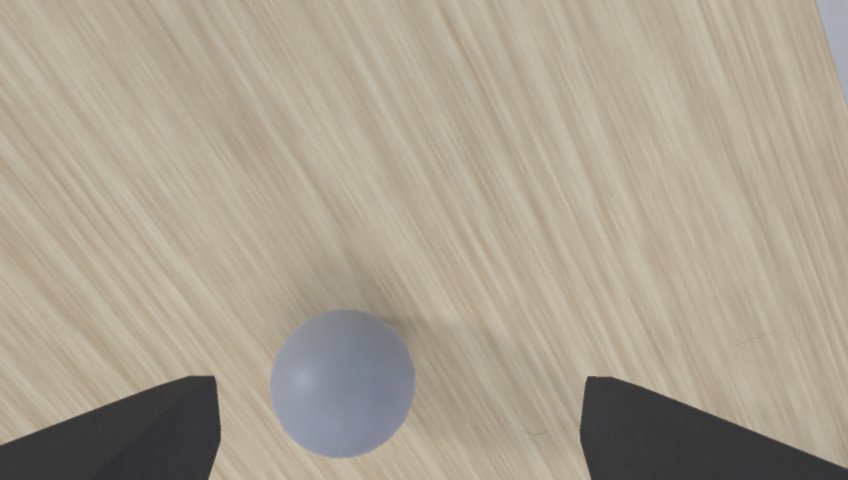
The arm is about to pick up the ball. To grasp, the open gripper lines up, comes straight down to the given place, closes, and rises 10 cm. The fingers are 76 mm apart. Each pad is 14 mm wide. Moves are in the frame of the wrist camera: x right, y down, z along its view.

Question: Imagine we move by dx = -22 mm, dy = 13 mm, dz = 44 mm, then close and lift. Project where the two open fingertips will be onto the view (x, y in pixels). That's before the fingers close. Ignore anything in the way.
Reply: [200, 405] and [464, 406]

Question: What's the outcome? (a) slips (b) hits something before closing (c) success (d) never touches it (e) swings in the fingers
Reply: a
